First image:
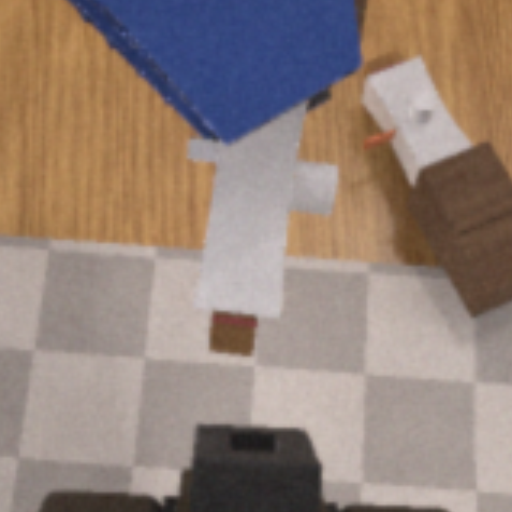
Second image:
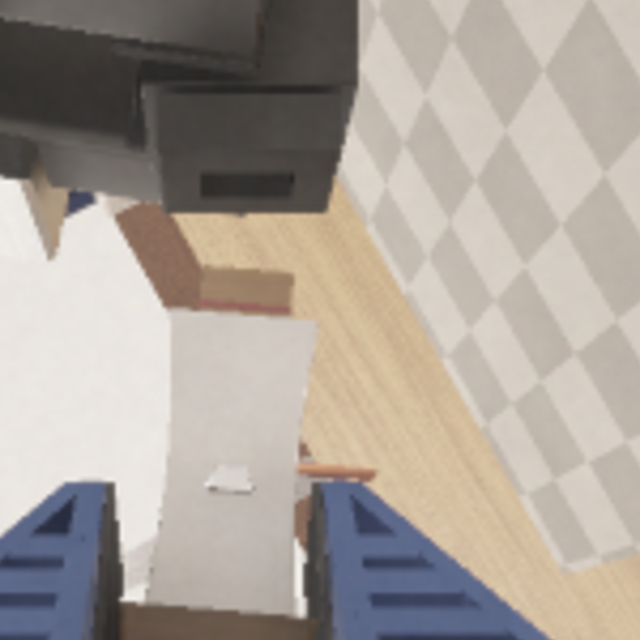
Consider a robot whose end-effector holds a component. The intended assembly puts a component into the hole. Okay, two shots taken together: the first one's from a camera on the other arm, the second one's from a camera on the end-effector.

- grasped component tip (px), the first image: (230, 345)
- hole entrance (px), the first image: (254, 442)
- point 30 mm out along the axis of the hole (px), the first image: (270, 171)
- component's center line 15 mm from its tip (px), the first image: (248, 210)
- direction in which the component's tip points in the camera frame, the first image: [-0.14, 0.96, 0.26]
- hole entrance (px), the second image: (247, 186)
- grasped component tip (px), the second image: (248, 276)
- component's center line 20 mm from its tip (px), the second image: (230, 480)
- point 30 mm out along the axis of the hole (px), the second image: (248, 477)
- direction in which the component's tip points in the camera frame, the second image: [0.09, -0.99, 0.05]
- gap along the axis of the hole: 10.8 mm
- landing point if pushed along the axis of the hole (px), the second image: (247, 170)
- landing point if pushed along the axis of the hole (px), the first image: (224, 440)

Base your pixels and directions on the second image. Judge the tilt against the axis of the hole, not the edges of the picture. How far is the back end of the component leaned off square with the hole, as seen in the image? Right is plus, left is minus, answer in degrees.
-5.1°

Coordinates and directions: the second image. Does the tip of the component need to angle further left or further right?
Further left

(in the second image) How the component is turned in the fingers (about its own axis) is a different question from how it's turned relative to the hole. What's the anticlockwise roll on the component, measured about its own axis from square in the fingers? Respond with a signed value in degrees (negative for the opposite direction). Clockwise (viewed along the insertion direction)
0.2

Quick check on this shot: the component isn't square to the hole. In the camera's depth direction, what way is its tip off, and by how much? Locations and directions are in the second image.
Toward the camera, 4.2°

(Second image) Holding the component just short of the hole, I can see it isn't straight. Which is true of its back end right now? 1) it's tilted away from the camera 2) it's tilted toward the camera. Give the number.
1

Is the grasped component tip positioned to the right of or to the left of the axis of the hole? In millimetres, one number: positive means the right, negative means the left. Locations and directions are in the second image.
0.1

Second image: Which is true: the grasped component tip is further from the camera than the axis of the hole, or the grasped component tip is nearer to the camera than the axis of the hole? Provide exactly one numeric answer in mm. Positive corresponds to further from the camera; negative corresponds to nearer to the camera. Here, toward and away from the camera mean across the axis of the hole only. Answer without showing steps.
-3.4

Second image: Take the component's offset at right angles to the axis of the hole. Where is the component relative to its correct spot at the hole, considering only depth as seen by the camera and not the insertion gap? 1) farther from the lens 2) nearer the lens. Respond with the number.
2
